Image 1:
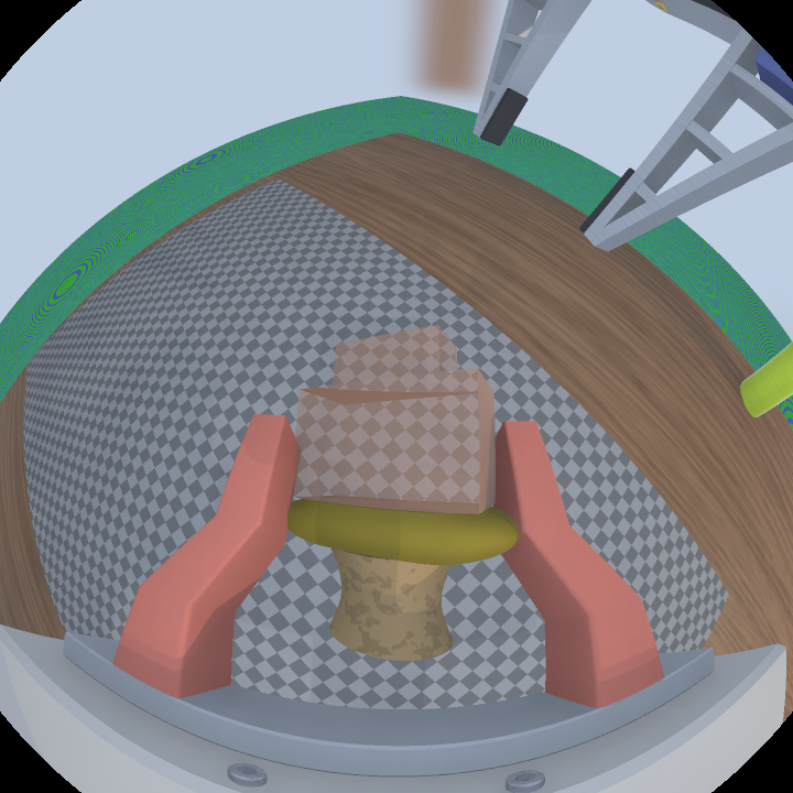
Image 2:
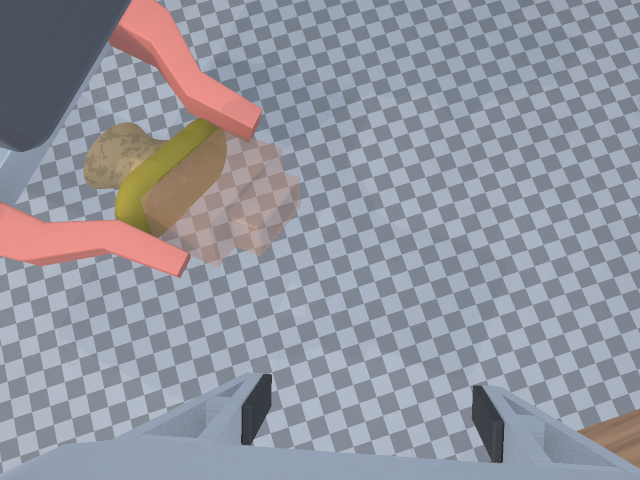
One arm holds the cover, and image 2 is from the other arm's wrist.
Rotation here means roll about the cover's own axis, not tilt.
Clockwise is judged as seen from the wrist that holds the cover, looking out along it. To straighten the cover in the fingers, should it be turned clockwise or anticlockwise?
clockwise

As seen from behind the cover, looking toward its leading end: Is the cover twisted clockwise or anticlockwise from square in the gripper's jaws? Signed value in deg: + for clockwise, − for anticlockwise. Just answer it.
-27
